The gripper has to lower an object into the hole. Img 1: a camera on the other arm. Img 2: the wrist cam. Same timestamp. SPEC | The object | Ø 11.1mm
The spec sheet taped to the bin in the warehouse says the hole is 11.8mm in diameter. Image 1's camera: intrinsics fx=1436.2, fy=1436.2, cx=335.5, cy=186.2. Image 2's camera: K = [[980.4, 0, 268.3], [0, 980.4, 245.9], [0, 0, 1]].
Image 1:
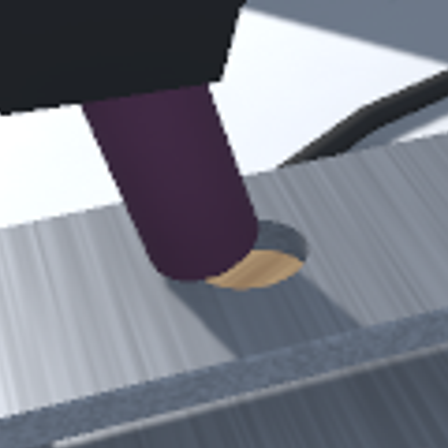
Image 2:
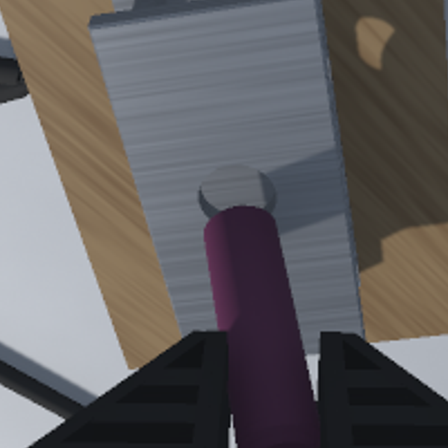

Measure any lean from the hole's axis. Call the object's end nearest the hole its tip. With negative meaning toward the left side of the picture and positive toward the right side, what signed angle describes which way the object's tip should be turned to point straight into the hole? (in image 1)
-11°
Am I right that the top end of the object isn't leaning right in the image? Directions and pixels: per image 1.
Yes
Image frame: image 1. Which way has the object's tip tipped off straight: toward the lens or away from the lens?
Away from the lens, by 10°.
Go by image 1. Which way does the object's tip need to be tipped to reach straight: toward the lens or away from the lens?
Toward the lens, by 10°.
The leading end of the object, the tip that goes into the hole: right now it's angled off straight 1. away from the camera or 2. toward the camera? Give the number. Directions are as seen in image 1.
1
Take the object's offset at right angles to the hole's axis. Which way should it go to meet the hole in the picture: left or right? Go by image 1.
Right
